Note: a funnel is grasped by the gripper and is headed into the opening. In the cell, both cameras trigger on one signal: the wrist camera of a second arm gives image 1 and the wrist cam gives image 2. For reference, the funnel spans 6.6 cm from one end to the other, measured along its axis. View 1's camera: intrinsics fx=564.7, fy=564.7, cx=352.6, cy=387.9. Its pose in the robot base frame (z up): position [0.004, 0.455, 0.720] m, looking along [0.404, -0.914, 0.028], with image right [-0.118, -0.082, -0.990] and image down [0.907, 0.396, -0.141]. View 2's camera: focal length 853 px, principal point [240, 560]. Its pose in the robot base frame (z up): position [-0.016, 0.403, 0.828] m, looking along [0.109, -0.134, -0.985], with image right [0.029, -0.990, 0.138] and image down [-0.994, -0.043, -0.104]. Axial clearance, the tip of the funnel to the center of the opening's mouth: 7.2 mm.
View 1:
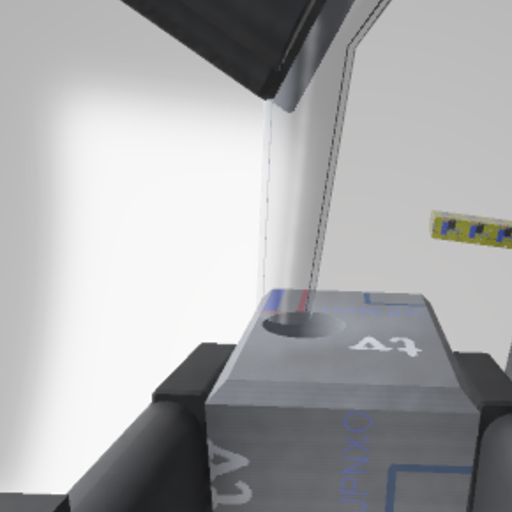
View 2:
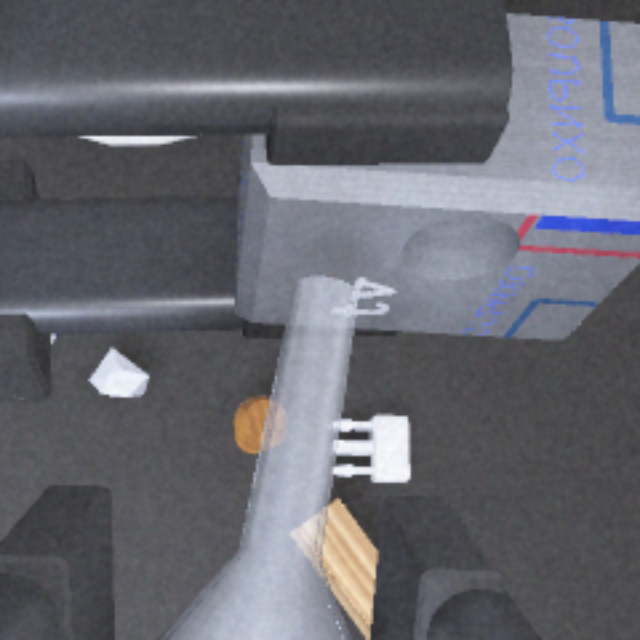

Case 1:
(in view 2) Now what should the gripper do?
Tilt the funnel's tail end 9.2° right and 4.9° closer to the camera, pivoting on its tip. Shift the funnel 1.60 cm right and 0.53 cm farther from the camera. Then guide it straight in.
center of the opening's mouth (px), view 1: [304, 324]
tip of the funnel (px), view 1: [284, 311]
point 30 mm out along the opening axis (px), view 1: [304, 130]
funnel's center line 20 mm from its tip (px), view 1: [299, 159]
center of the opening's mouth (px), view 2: [460, 250]
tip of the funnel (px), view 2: [326, 290]
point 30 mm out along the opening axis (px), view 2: [463, 484]
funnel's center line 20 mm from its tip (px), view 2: [297, 453]
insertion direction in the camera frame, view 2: [0.03, -0.98, 0.19]
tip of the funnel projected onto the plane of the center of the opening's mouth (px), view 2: [327, 235]
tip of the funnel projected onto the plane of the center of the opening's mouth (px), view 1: [284, 360]

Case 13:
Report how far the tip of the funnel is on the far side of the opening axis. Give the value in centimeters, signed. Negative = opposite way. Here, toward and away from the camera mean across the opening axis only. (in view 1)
-1.66

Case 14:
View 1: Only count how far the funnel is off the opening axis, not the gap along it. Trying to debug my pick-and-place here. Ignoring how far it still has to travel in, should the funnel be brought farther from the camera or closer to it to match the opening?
Farther

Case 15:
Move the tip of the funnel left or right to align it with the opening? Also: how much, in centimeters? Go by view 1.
0.30 cm right

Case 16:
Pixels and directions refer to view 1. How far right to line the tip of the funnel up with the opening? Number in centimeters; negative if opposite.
0.30
